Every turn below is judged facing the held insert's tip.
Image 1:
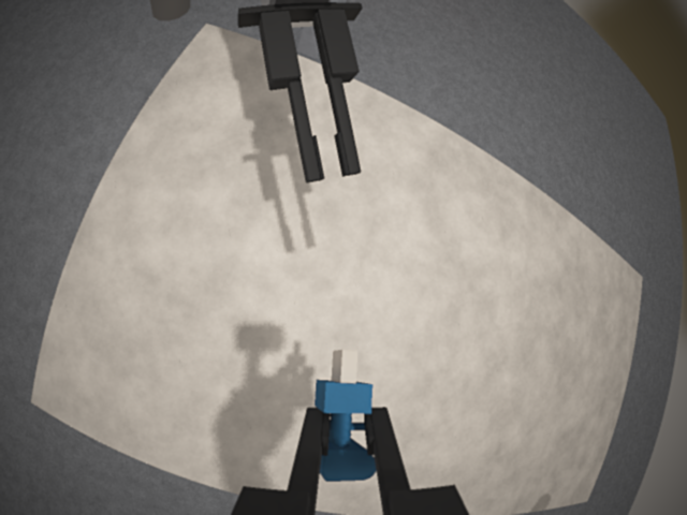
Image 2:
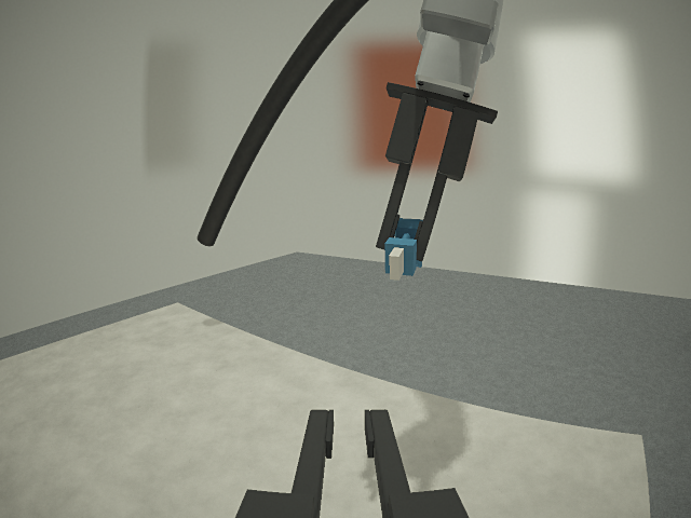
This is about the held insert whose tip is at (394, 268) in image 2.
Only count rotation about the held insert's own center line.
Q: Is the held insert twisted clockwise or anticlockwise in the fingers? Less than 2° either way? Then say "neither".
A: anticlockwise
